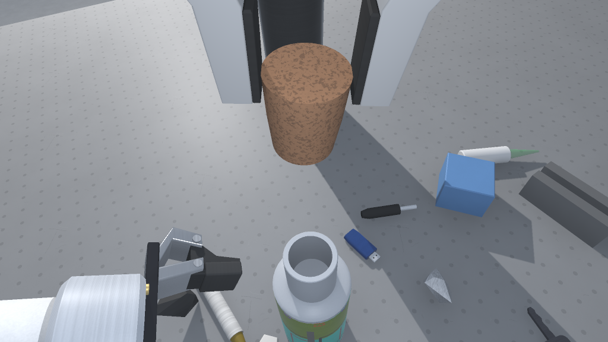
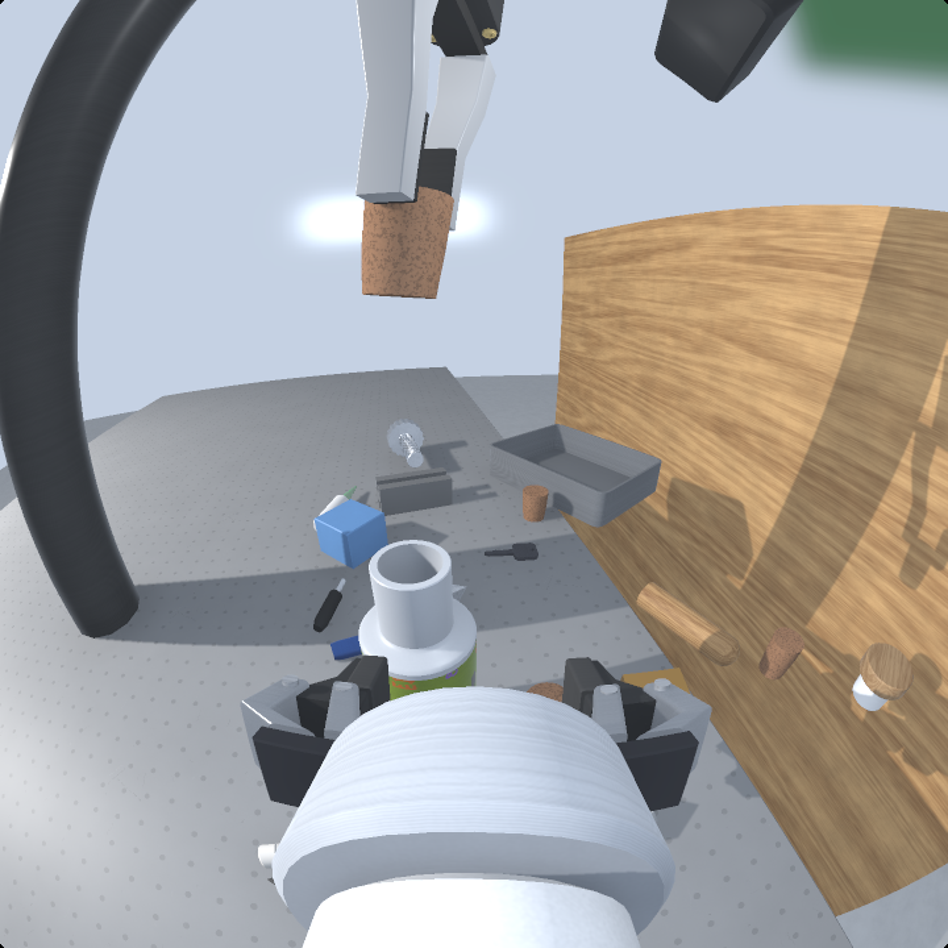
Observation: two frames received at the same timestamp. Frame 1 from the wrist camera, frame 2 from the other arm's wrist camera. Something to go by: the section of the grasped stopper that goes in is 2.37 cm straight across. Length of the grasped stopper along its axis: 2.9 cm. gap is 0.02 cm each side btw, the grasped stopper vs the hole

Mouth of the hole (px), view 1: [310, 255]
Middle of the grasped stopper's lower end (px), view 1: [303, 140]
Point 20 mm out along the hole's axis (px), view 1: [309, 237]
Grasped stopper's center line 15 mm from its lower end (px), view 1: [304, 108]
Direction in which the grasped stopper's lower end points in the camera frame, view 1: [-0.04, 0.57, 0.82]
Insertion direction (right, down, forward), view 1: [0.04, 0.64, 0.77]
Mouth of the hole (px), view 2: [409, 562]
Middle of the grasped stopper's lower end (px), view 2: [399, 296]
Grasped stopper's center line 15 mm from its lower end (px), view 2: [404, 244]
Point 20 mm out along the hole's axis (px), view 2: [405, 515]
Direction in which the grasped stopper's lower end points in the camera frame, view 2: [-0.10, 0.92, 0.37]
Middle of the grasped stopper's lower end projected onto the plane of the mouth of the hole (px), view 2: [414, 563]
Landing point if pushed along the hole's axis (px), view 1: [310, 258]
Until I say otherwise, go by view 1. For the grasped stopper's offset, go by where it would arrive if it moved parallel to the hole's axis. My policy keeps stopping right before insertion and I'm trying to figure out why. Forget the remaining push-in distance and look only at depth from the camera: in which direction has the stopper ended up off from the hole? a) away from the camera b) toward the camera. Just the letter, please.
b
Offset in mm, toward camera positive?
1.6 mm
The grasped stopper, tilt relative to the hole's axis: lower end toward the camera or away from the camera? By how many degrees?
Away, 4.9°
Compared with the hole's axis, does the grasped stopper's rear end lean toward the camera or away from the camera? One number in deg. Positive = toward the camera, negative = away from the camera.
4.9
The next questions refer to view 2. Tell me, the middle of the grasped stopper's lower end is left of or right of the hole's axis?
Right
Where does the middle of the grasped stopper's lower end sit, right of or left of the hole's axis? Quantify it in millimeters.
Right, 1.5 mm
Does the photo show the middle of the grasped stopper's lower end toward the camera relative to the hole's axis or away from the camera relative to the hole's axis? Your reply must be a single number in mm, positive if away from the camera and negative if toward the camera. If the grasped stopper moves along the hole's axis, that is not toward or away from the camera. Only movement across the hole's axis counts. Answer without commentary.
-0.6
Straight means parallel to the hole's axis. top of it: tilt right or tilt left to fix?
left
